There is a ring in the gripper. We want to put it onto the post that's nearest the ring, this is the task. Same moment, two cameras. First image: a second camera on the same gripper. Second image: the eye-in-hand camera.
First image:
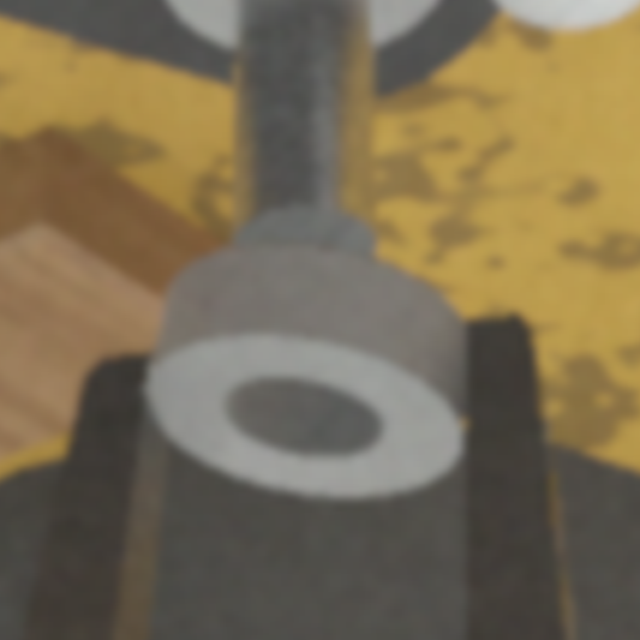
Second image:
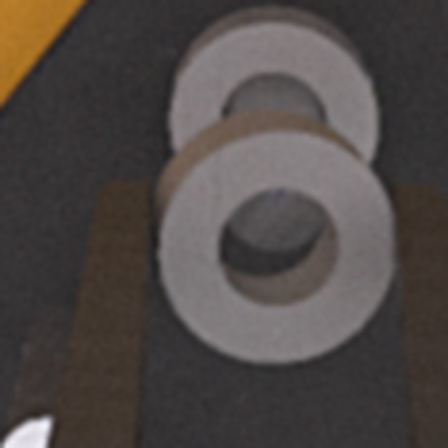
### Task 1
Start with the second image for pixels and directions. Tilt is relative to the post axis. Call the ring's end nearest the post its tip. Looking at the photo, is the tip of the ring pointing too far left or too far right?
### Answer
It's pointing too far left.
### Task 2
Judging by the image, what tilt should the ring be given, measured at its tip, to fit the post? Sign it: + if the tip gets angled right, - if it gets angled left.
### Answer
10°
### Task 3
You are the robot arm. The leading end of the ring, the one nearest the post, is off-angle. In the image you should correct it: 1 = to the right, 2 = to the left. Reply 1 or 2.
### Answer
1
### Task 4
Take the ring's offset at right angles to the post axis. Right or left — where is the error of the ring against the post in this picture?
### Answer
Left
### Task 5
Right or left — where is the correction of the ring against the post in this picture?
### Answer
Right
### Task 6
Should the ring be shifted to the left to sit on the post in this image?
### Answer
No
